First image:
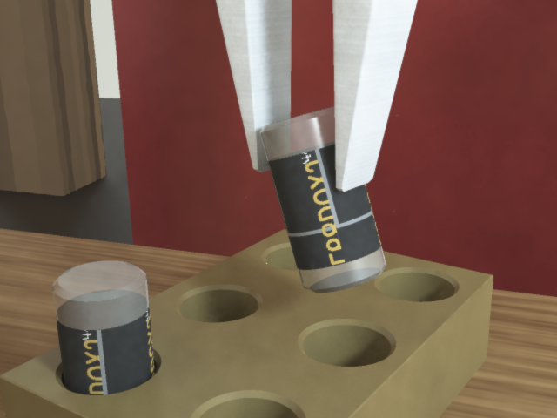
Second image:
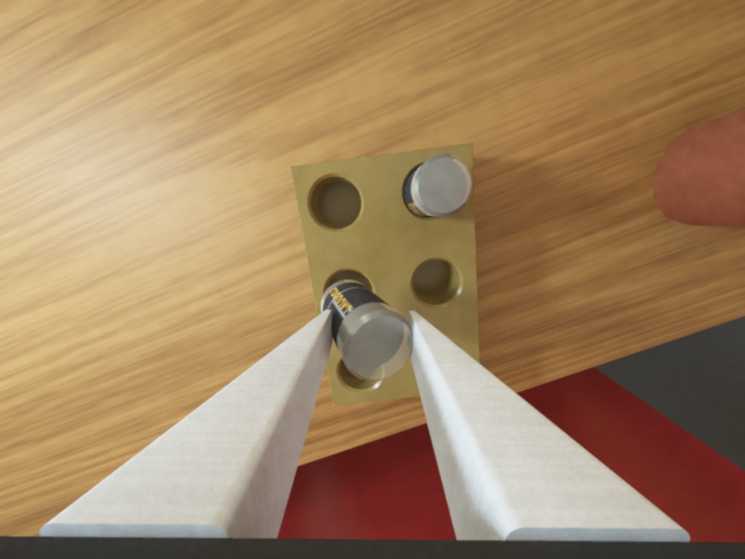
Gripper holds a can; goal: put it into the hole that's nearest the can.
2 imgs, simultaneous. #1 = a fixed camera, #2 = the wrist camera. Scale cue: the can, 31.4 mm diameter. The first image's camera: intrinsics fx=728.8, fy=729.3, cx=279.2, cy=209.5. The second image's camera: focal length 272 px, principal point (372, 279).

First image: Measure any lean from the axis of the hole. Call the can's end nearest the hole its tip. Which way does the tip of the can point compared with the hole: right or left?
Right
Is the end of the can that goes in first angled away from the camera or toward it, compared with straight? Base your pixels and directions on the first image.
toward
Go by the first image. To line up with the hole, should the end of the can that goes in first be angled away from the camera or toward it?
away
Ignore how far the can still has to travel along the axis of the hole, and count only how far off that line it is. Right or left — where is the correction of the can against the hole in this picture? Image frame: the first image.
Right
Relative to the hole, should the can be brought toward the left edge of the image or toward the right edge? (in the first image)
It should be brought toward the right edge.
